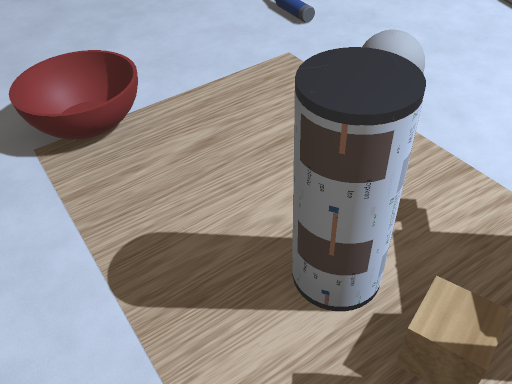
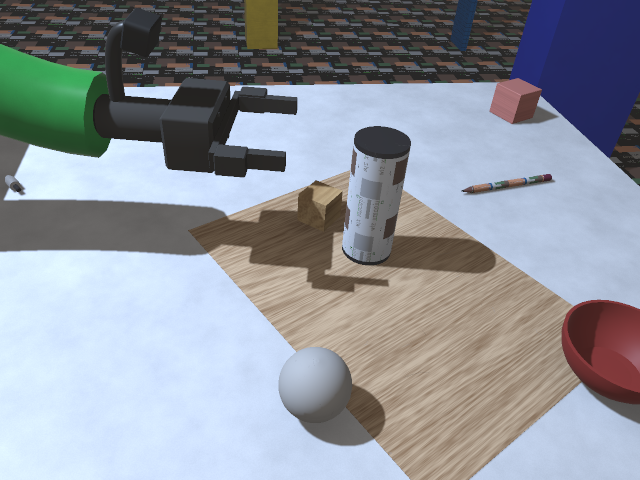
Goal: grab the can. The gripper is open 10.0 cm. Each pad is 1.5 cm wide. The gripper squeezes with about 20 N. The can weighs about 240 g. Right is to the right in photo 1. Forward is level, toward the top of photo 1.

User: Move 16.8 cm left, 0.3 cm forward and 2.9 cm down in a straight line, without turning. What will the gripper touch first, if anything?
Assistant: The can
